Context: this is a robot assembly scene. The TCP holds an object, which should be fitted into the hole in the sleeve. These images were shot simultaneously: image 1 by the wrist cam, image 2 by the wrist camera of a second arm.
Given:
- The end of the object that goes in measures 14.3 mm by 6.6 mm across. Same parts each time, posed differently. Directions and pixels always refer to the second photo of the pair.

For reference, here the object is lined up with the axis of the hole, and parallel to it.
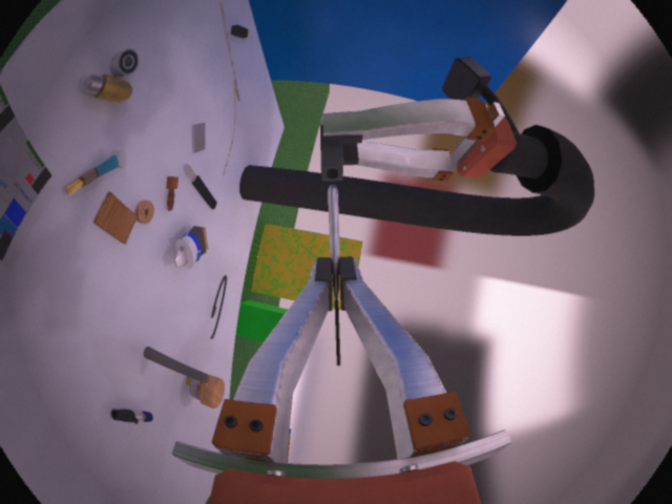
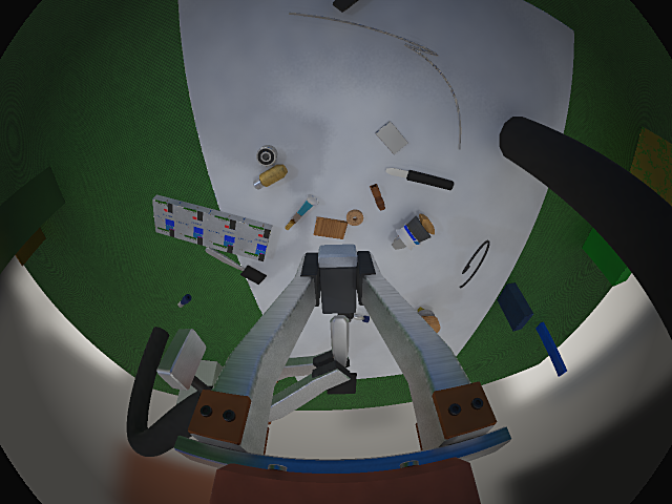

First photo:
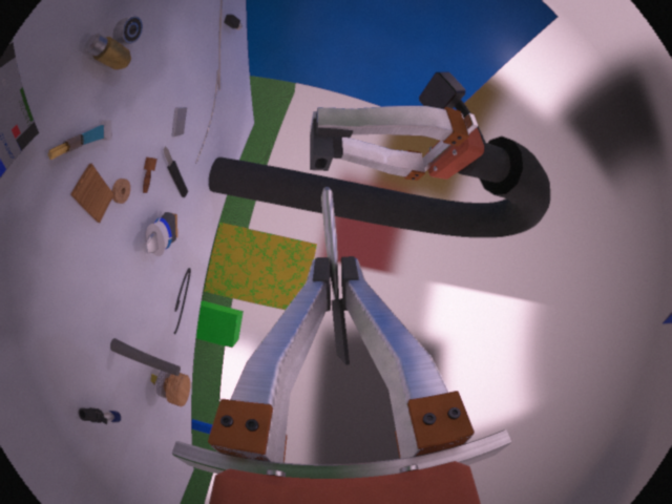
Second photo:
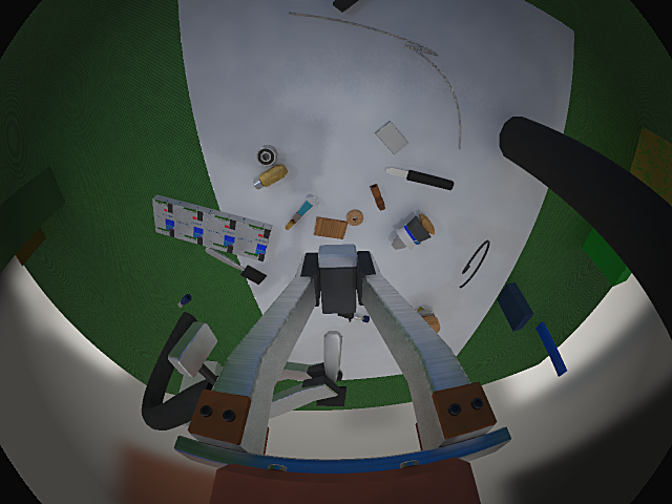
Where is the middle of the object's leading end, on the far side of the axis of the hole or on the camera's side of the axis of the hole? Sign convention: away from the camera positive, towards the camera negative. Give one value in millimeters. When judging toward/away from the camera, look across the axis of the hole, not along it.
-2.6
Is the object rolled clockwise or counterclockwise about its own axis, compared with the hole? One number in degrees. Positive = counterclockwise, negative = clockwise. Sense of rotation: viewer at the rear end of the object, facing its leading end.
+1
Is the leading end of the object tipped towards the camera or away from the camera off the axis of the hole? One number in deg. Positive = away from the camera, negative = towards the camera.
+3
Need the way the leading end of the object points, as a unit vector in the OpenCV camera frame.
[0.04, -0.91, -0.42]
